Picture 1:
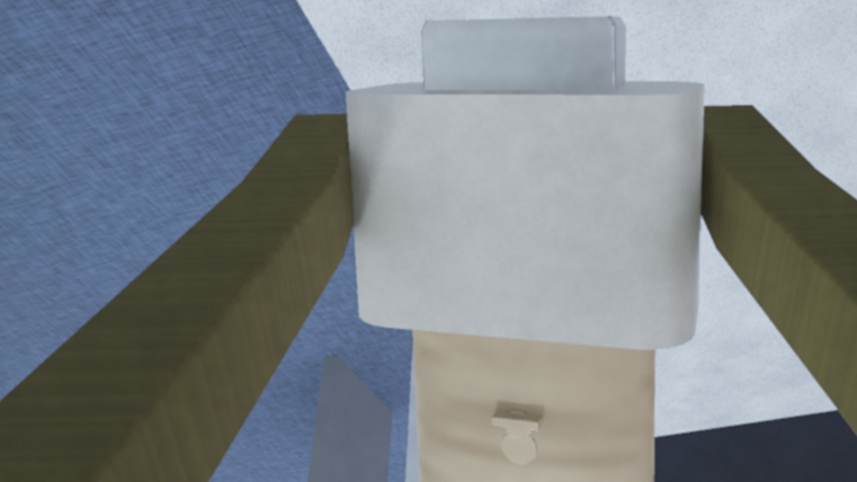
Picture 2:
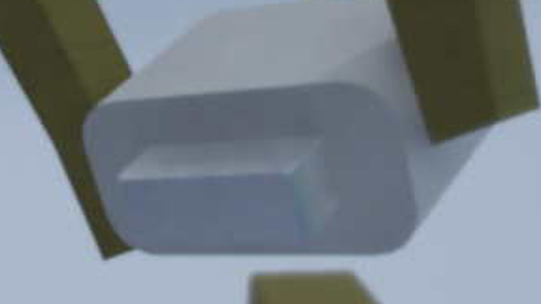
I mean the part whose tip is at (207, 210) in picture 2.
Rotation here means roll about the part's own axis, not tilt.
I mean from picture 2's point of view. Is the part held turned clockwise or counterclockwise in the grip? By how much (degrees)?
clockwise, 16°
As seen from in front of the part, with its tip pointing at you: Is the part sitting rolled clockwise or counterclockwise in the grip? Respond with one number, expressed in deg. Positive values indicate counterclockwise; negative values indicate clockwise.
-16
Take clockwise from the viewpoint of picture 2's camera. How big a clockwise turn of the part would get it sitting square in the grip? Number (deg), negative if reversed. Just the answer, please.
-16
